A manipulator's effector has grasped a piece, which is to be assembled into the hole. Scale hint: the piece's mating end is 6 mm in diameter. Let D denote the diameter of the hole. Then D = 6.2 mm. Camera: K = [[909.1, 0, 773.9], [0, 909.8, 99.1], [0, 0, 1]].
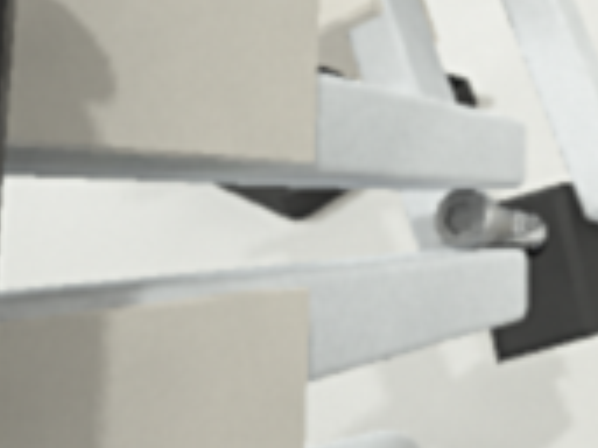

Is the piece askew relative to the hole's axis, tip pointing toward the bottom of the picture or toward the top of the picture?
Down
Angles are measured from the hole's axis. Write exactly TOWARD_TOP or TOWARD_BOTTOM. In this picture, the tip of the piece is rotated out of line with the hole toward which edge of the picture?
TOWARD_BOTTOM
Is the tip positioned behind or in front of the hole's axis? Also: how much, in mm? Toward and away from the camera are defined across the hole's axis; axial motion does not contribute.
In front, 1 mm
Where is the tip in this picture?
x=530, y=232
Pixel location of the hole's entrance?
x=529, y=240
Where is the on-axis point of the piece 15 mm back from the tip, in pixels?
x=494, y=224
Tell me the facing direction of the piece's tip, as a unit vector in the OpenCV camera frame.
[0.14, 0.22, 0.97]
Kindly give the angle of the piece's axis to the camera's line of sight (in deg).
23.2°
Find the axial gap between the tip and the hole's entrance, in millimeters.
0 mm
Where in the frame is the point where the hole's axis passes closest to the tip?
x=528, y=241
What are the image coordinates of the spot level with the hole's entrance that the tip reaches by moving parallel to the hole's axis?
x=531, y=232
